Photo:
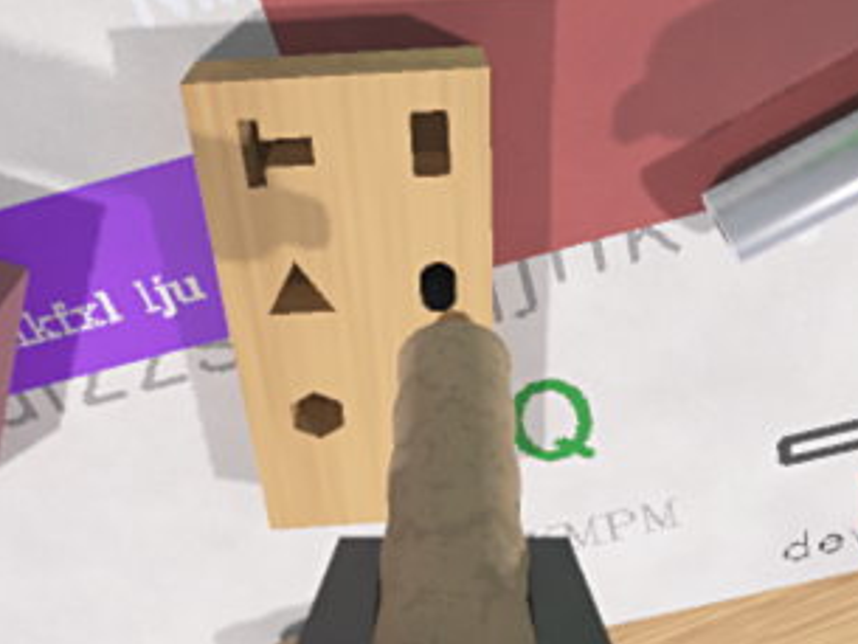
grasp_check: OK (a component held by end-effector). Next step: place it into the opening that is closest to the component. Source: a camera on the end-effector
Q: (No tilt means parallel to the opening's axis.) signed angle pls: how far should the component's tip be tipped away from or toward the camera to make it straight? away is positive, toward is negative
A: +2°
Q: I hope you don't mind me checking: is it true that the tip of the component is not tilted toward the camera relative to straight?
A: No
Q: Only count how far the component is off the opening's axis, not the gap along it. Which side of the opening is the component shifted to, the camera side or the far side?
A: The camera side, 4.6 mm.
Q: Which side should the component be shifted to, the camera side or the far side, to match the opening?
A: The far side, 4.6 mm.
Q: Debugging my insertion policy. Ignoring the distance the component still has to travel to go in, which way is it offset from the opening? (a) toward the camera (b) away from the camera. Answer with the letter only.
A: a
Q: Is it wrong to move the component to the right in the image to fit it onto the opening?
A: Yes
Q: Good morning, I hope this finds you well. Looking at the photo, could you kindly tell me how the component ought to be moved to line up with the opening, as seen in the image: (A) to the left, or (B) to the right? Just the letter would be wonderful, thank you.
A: A
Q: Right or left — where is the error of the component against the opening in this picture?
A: Right
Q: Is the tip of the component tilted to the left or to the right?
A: The tip is tilted to the right.
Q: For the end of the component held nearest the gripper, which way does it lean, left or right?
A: left
